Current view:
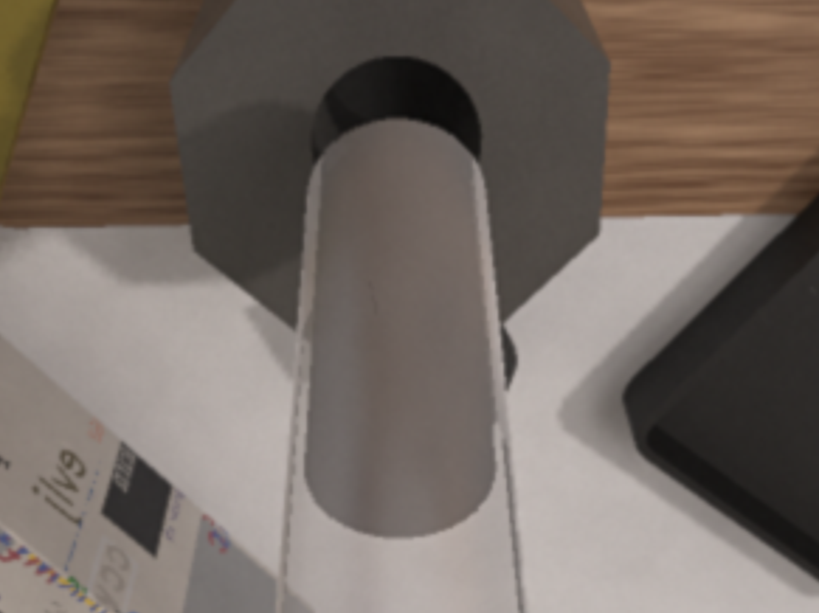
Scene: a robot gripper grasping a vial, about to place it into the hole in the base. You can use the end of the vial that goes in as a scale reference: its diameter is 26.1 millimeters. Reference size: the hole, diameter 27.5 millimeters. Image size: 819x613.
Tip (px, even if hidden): [396, 197]
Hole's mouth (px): [396, 142]
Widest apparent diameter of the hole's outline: 171 px
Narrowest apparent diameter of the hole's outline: 166 px
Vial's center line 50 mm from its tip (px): [399, 422]
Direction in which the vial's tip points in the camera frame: [0.00, -0.72, 0.70]
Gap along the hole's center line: 21.7 mm
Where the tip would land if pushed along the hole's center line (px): [395, 145]
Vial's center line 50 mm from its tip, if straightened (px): [400, 366]
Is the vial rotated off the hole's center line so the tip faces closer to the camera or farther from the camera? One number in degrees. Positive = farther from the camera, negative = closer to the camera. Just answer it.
-9
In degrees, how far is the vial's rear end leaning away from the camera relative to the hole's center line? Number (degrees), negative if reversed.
9
